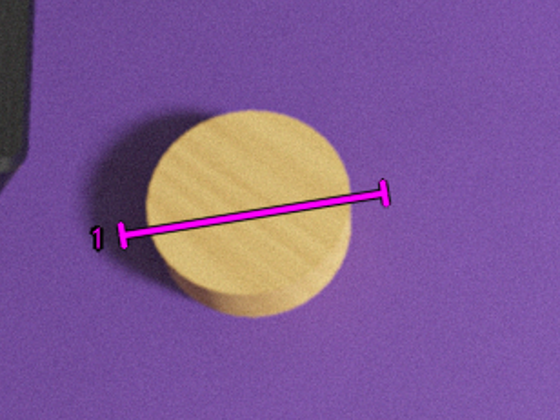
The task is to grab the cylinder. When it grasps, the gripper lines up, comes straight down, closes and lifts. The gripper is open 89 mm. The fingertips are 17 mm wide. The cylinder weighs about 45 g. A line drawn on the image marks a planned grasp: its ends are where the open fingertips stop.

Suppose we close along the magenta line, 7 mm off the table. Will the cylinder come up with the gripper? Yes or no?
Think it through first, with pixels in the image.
Open fingertips: (122, 235) and (384, 193)
Way in: clear.
The fingers overlap it by 15 mm from their tips.
Width at the pads: 64 mm
Once gripped, the pads press on it head-on.
Weight: about 45 g
Center of mass: (252, 212), 1 mm horizontally from the middle of where it's gripped
The pads can hold that.
Answer: Yes
